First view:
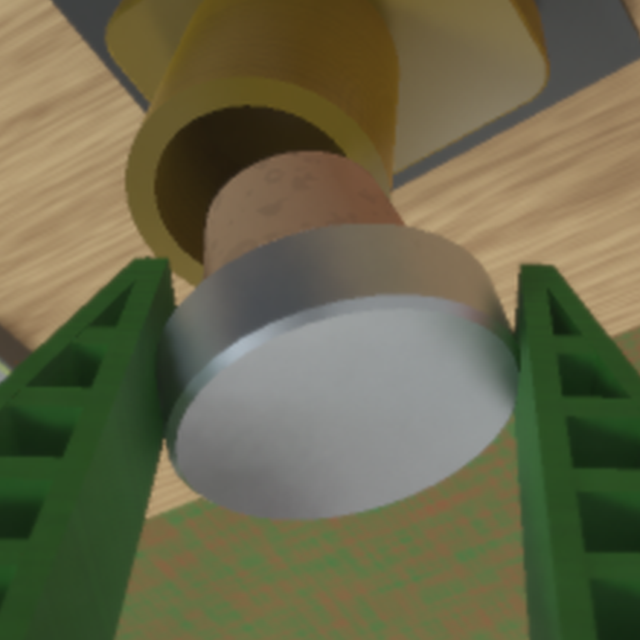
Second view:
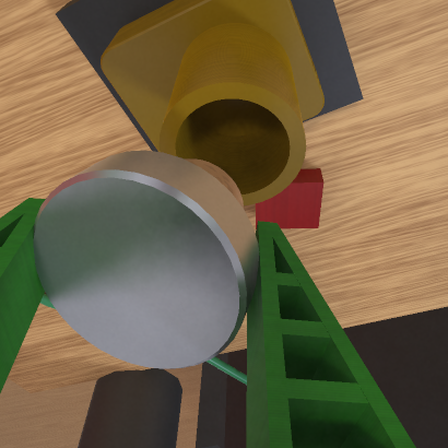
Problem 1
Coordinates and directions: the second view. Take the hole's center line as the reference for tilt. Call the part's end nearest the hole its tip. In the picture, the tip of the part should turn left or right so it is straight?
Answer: left
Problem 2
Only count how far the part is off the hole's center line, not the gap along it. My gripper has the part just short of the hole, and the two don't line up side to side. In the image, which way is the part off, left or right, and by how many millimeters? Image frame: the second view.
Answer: Left, 7.8 mm
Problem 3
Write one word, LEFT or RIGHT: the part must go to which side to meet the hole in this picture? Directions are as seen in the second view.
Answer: RIGHT
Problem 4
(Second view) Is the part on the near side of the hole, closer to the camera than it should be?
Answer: No
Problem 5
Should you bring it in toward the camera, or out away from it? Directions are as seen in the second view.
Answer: In toward the camera
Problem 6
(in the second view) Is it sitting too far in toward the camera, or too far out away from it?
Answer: Too far out away from it
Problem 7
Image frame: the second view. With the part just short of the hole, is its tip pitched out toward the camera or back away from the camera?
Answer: Back away from the camera
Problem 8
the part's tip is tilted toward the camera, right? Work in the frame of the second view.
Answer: no
